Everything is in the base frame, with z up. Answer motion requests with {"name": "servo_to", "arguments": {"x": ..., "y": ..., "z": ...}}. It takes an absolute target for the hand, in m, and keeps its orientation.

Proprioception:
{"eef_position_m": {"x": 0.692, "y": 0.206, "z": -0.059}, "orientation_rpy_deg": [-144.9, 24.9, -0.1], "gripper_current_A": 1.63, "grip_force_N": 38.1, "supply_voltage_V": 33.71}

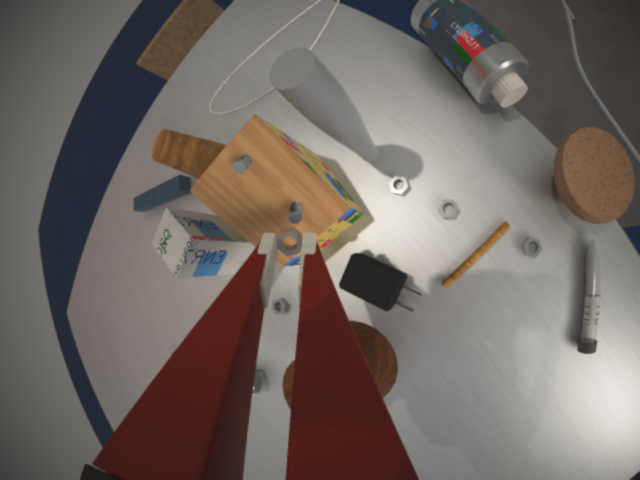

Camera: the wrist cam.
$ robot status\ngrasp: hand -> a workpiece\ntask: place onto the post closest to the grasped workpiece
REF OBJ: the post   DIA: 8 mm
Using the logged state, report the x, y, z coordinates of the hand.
{"x": 0.692, "y": 0.206, "z": -0.059}

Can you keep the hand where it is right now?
{"name": "servo_to", "arguments": {"x": 0.692, "y": 0.206, "z": -0.059}}
